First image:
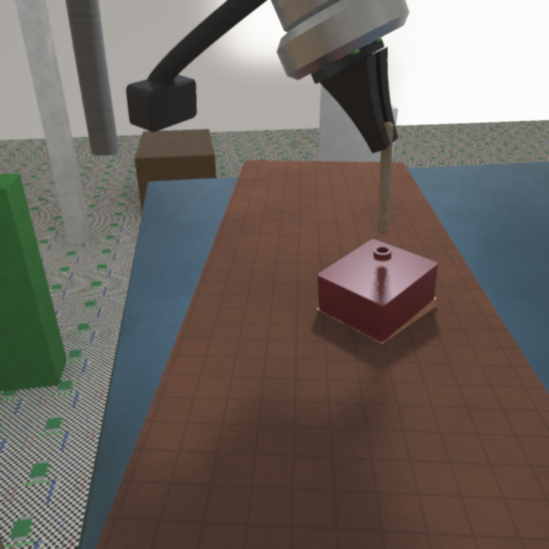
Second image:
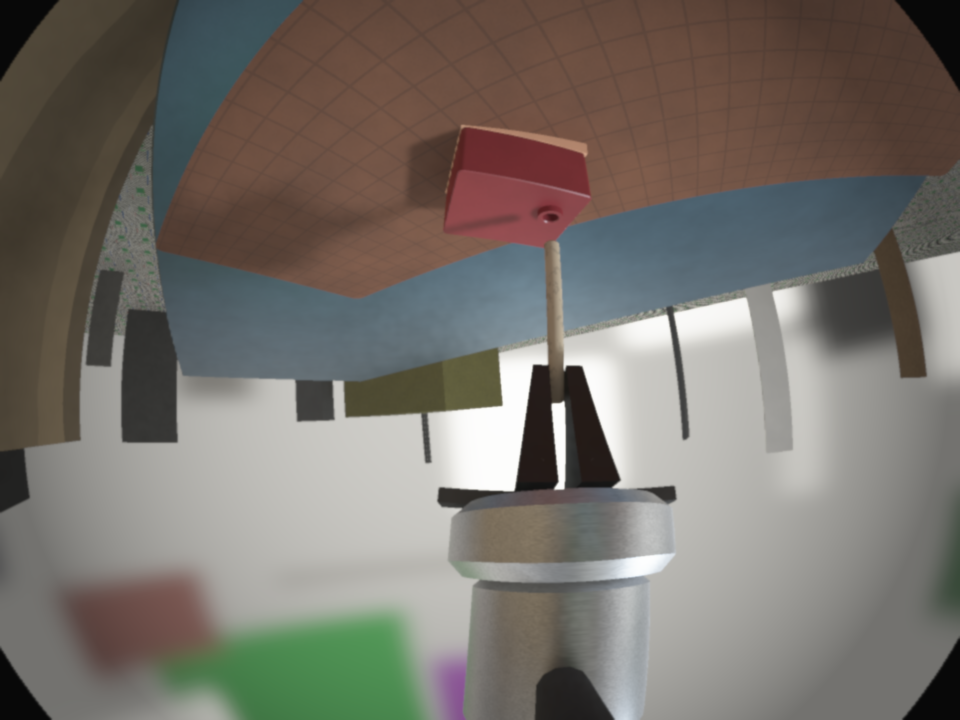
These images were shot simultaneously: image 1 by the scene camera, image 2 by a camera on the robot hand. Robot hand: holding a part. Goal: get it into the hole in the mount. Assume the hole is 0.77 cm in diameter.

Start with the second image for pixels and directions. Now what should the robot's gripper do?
It's lined up and straight, so slide it straight in.
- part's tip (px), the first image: [383, 232]
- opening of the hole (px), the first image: [382, 249]
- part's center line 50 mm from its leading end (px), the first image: [386, 162]
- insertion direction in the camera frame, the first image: [0.09, 0.83, 0.55]
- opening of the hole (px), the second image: [550, 218]
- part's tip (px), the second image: [551, 242]
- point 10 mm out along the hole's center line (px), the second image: [551, 235]
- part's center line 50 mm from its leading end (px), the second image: [555, 346]
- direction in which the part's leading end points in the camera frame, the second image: [0.03, -0.99, 0.16]
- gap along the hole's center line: 13.8 mm
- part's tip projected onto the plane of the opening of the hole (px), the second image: [549, 218]
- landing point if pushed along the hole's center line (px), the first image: [382, 250]
